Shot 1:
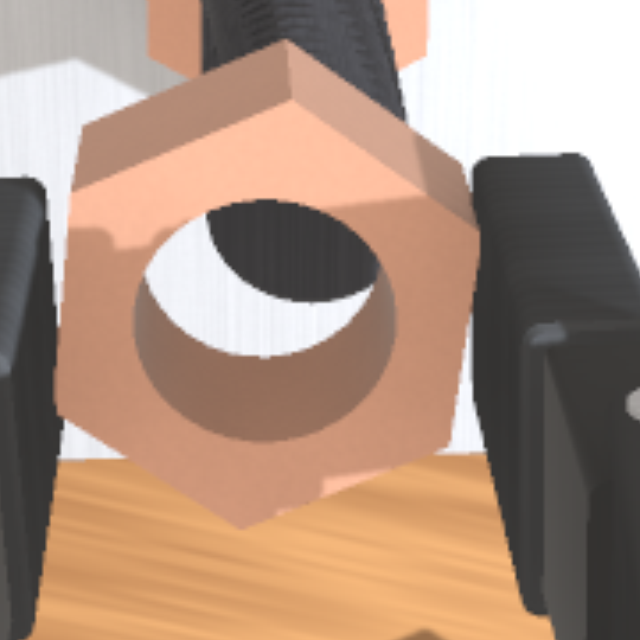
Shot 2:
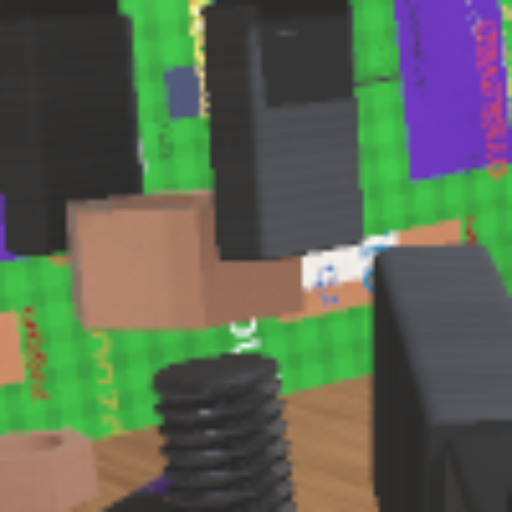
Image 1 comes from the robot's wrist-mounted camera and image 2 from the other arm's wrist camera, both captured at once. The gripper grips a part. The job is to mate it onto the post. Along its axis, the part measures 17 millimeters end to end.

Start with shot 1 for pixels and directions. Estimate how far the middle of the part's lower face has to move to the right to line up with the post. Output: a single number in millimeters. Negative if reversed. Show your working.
Leading end at (261, 245), post at (313, 209)
Gap along the axis ≈ 7.8 mm
Pushed straight on, it lands at (259, 207)
Its miss has a component of 53.9 px to the left
Scale that way ≈ 11.27 px/mm
Offset = 53.9 / 11.27 = 4.8 mm
Final answer: +4.8
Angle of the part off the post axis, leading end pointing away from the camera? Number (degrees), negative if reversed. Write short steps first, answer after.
If it were straight, the part would be seen about 26° from end-on
It's seen about 21° from end-on
Its rear end leans 26 - 21 = 5° nearer to the camera, so its leading end points further from the camera
Final answer: +5
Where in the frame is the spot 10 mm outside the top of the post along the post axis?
(319, 259)
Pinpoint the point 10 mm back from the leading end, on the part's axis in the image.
(263, 290)
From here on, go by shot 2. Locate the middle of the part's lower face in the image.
(187, 314)
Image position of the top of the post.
(215, 367)
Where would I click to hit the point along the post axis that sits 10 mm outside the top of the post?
(207, 301)
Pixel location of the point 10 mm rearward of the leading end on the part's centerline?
(182, 247)
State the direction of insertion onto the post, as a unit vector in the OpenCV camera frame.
[0.11, 0.97, 0.23]
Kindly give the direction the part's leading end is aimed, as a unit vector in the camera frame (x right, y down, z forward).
[0.06, 0.98, 0.17]
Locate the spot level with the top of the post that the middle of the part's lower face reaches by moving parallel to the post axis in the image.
(193, 365)
